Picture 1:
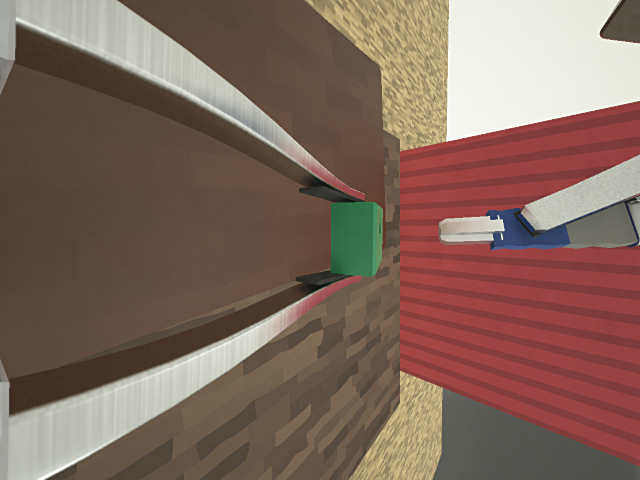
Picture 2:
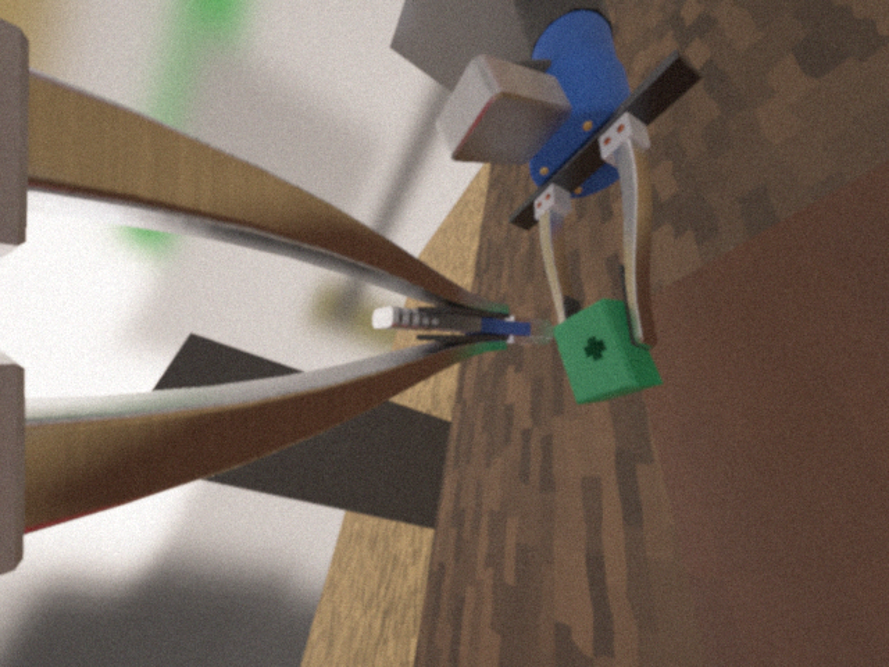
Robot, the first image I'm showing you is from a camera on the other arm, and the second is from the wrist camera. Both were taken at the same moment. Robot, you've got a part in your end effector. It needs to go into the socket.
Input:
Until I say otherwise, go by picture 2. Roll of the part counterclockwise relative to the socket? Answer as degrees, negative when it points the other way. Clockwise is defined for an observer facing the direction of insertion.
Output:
-23
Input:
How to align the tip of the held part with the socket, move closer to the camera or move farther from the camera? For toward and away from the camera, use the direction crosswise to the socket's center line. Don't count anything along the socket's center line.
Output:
closer
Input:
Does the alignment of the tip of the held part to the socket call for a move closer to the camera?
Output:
yes
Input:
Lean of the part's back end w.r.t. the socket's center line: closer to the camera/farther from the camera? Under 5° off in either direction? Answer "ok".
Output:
ok
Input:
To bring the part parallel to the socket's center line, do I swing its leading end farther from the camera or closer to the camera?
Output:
closer
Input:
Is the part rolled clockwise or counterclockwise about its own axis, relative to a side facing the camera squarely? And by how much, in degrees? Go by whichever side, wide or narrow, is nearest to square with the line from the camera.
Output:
counterclockwise, 5°
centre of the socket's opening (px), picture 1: [380, 228]
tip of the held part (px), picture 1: [439, 232]
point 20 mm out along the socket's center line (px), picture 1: [426, 228]
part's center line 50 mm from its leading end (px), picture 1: [600, 225]
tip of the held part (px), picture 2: [547, 332]
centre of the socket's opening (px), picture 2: [594, 348]
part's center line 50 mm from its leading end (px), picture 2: [442, 323]
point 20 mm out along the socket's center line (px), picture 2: [561, 348]
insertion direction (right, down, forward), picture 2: [0.87, 0.03, 0.49]
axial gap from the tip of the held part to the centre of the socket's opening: 24.4 mm
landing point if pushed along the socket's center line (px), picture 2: [586, 334]
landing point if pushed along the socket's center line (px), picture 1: [378, 231]
